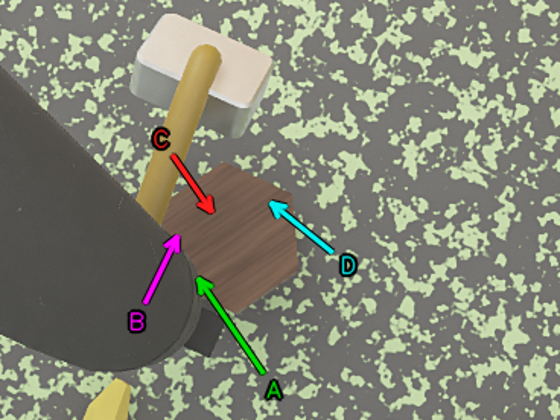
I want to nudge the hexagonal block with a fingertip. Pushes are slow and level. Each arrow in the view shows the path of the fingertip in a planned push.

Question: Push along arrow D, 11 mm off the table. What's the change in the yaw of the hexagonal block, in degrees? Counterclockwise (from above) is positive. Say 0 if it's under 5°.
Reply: 26

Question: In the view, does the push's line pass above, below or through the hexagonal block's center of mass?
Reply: Above it

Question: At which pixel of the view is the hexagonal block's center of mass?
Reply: [230, 240]
